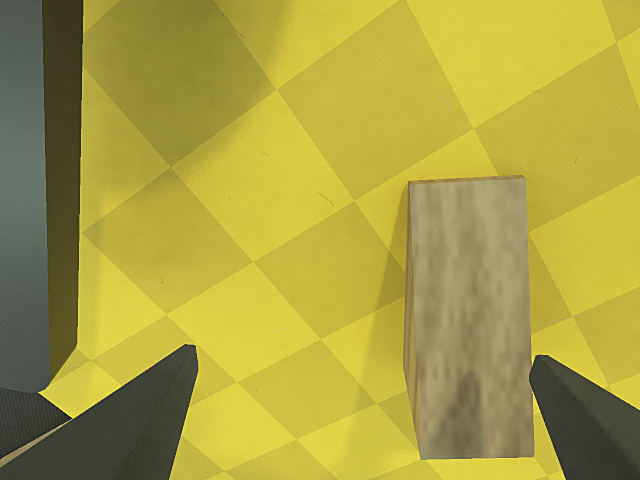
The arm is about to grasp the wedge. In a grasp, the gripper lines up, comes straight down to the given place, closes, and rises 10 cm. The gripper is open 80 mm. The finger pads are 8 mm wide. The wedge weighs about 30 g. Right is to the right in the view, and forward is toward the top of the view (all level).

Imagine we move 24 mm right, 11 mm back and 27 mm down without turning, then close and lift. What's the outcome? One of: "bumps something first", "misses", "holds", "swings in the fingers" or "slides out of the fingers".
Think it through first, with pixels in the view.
Open fingertips: (302, 321) and (567, 329)
Their height above the table: 16 mm
Way in: clear.
The fingers overlap it by 10 mm from their tips.
Width at the pads: 32 mm
Once gripped, the pads press on it head-on.
Weight: about 30 g
Center of mass: (462, 333), 5 mm horizontally from the middle of where it's gripped
The pads can hold that.
Answer: holds
